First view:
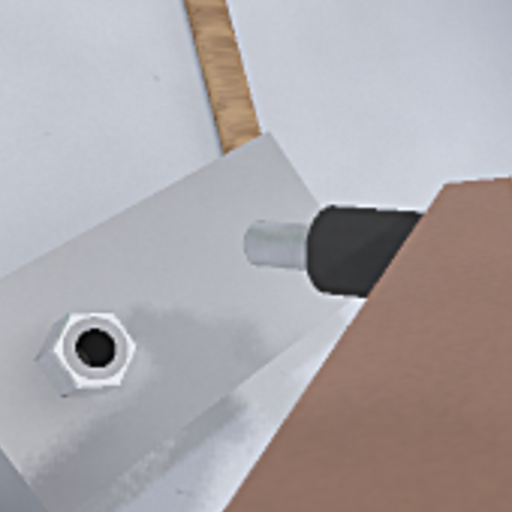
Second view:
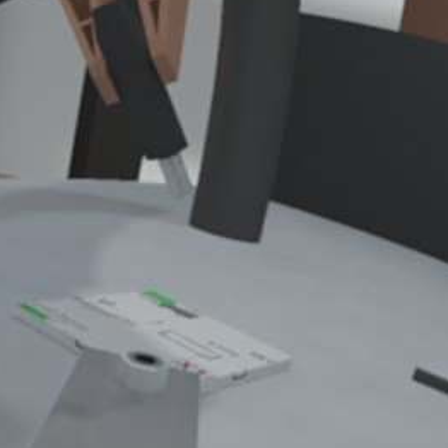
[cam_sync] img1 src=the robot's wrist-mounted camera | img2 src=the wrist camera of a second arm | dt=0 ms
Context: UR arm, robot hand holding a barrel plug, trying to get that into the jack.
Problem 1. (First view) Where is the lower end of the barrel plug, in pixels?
[252, 242]

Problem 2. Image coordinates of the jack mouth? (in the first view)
[96, 348]

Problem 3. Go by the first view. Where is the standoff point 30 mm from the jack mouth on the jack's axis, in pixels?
[181, 293]

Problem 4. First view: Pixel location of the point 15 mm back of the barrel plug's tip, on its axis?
[360, 252]

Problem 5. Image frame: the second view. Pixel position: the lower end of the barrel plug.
[183, 195]

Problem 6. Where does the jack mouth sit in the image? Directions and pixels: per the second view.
[145, 359]

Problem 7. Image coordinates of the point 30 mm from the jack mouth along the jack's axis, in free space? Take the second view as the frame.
[170, 246]

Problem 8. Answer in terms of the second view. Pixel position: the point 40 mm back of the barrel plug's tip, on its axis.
[118, 33]

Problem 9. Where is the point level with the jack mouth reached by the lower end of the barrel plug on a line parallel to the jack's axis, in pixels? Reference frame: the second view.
[145, 365]

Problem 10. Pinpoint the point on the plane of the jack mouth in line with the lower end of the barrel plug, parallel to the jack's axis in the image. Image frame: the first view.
[117, 330]

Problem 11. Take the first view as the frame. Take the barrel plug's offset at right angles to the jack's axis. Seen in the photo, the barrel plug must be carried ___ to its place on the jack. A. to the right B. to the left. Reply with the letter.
B

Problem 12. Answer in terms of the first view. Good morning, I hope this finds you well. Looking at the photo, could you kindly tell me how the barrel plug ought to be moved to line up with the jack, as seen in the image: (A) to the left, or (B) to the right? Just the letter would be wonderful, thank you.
A

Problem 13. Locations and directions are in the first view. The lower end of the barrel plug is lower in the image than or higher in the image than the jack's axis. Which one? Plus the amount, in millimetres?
higher, 3.3 mm

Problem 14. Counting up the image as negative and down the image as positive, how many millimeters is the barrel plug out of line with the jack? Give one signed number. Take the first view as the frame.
-3.3 mm

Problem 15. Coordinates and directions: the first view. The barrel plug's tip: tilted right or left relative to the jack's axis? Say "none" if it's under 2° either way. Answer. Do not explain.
left

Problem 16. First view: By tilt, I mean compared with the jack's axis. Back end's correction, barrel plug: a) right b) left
b

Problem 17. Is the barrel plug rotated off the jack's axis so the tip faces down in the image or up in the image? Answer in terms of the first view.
up
